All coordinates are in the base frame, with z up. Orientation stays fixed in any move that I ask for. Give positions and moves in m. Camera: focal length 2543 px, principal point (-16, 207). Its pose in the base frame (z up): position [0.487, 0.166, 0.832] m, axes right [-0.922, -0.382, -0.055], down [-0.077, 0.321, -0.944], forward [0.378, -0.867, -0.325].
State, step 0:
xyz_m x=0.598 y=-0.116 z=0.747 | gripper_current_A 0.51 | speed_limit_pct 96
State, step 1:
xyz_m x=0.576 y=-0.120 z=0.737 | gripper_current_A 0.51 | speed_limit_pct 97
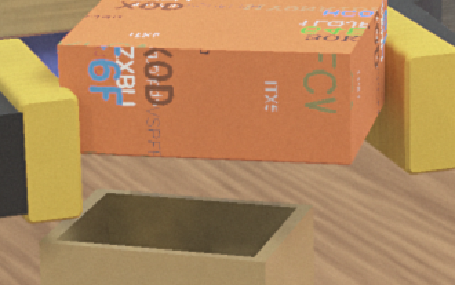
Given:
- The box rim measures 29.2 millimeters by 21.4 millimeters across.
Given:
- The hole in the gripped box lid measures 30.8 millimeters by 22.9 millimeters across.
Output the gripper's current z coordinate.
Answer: 0.737
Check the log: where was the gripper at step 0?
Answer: x=0.598 y=-0.116 z=0.747
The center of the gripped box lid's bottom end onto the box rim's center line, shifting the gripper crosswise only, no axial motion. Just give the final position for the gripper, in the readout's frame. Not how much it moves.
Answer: x=0.582 y=-0.116 z=0.737
